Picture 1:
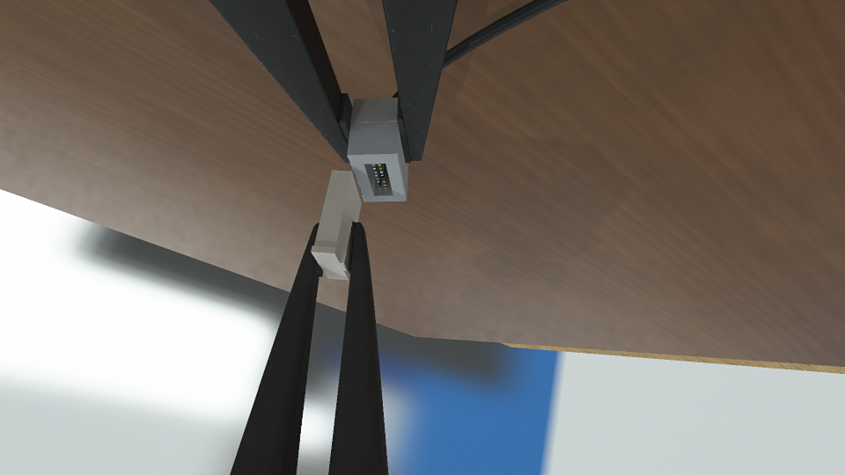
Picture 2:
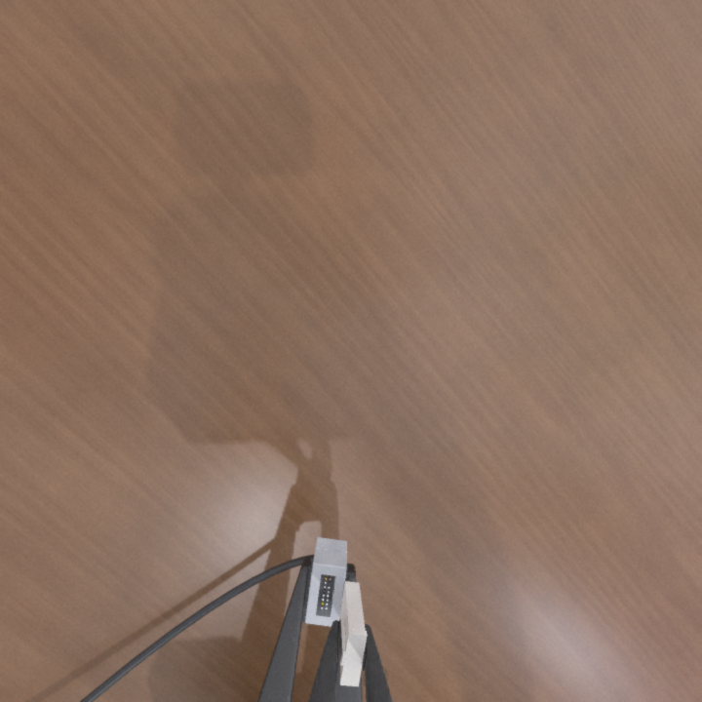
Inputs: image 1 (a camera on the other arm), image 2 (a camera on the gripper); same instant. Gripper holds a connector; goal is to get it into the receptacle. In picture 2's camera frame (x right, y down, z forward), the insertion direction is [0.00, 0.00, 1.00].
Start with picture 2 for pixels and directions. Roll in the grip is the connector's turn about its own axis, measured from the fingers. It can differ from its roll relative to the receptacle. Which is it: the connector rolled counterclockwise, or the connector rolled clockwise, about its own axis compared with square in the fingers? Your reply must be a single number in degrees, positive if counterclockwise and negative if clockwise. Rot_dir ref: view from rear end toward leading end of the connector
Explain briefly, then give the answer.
Across its leading end, its midline runs from (341, 600) to (355, 602)
Square in the fingers, that would run from (341, 600) to (355, 601)
So it's rolled about 2° clockwise
Final answer: -2

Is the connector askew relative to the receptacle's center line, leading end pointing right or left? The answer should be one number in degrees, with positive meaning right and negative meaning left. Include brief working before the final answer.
Leading end at (348, 601)
20 mm back along its center line: (351, 637)
If it were straight, that would be at (348, 635)
The difference has a component of 3.4 px right
At about 2.45 px/mm, that's 3.4 / 2.45 = 1.4 mm
Its rear end leans asin(1.4 / 20) = 4° that way, so its leading end points left
Final answer: -4

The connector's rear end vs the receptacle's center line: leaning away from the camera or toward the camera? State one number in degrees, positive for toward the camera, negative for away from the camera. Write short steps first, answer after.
If it were straight, the connector would be seen about 35° from end-on
It's seen about 38° from end-on
Its rear end leans 38 - 35 = 3° away from the camera, so its leading end points toward the camera
Final answer: -3

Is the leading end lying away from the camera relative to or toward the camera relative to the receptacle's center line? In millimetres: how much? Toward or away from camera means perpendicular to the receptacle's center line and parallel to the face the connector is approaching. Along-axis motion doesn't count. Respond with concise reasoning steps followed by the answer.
Picture 2: leading end at (348, 601), receptacle at (325, 595)
Picture 1: leading end at (347, 186), receptacle at (379, 180)
Let g be the gap along the axis, d the offset away from picture 2's camera, and s the offset to the right in picture 2
s ≈ 10.9 mm
In picture 2 it looks 1.2 mm out along the axis: 0.57 g + 0.82 d - 0.04 s = 1.2
In picture 1 it looks 3.0 mm out along the axis: 0.84 g - 0.53 d + 0.15 s = 3.0
Solving: g = 2.0 mm, d = 0.6 mm
Final answer: Away, 0.6 mm

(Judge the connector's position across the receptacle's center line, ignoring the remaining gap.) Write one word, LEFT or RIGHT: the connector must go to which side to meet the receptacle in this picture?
LEFT

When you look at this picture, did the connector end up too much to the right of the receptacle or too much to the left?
right
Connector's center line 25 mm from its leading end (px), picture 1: (334, 252)
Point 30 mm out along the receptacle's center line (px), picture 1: (373, 262)
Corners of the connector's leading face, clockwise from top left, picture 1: (332, 169), (351, 170), (361, 202), (344, 201)
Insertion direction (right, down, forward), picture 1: [0.02, -0.90, 0.43]
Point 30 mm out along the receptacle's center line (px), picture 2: (320, 649)
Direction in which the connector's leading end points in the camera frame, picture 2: [-0.07, -0.05, 1.00]
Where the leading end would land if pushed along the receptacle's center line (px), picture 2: (348, 598)
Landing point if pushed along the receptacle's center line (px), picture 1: (348, 181)
